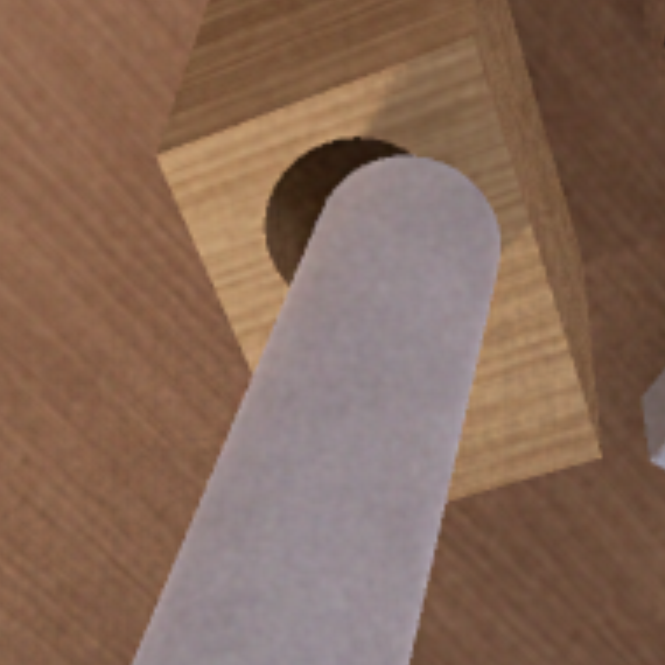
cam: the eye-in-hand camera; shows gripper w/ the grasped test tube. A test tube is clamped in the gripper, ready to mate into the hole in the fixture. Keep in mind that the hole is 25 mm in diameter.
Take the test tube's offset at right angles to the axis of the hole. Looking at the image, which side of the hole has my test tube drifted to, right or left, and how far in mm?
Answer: Right, 7 mm

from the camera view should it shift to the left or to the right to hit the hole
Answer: to the left

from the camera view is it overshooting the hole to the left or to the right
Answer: to the right

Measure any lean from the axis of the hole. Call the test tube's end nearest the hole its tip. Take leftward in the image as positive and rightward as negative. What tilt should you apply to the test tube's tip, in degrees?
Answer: 6°

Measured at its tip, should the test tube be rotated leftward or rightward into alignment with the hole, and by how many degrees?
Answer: Leftward, 6°

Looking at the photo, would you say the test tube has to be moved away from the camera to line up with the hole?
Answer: Yes

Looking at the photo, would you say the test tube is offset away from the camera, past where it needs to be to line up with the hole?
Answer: No
